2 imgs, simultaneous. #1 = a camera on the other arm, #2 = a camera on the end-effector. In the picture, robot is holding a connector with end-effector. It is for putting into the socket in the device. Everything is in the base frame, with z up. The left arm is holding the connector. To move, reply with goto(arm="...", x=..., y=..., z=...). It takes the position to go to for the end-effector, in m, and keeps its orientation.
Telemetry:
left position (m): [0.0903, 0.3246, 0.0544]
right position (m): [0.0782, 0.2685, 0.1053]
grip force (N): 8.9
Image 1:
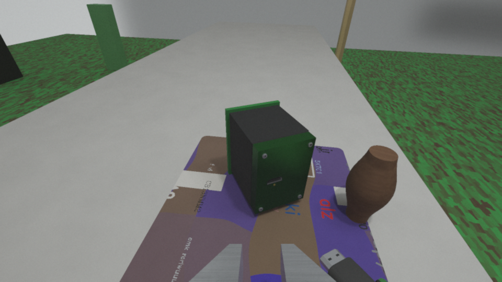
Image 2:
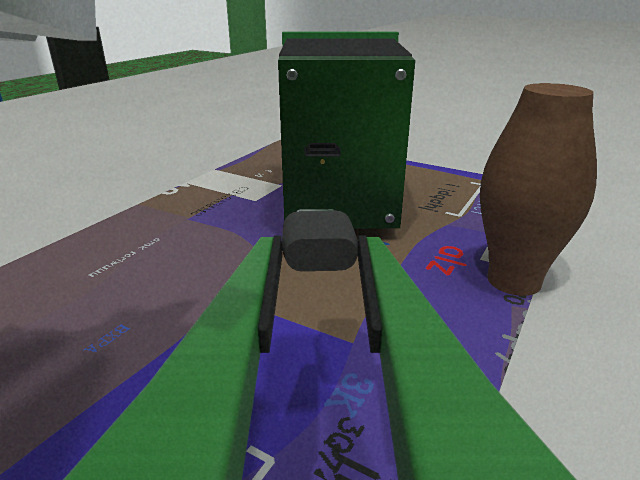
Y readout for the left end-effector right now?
0.3246 m
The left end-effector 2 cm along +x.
goto(arm="left", x=0.1103, y=0.3246, z=0.0544)
